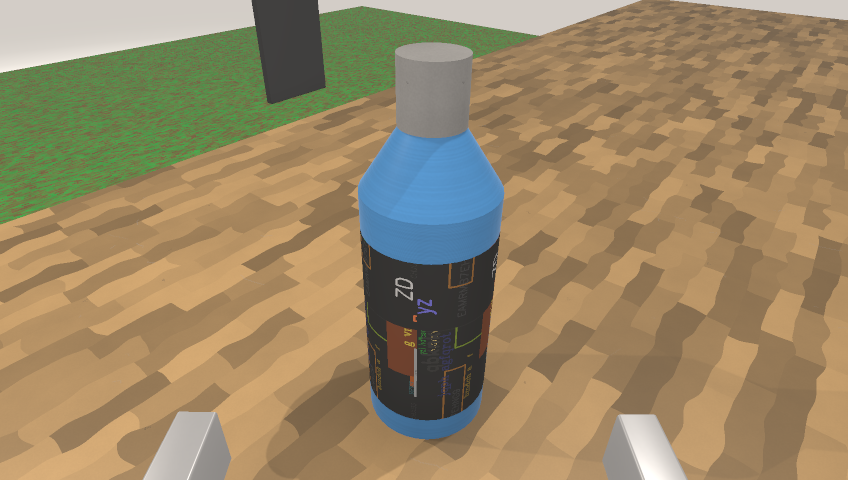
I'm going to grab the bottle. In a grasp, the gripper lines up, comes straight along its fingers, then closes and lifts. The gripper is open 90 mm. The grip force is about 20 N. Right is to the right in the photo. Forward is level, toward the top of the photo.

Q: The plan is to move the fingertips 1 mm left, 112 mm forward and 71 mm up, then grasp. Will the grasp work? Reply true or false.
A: false

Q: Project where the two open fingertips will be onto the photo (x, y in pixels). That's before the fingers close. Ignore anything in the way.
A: (285, 17) and (551, 20)

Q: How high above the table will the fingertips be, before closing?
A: 193 mm

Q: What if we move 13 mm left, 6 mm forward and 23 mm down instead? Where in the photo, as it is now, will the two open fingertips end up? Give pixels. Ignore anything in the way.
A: (199, 471) and (535, 473)

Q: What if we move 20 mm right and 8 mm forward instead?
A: (317, 408) and (680, 410)

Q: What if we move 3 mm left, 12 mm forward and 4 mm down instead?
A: (231, 404) and (580, 406)
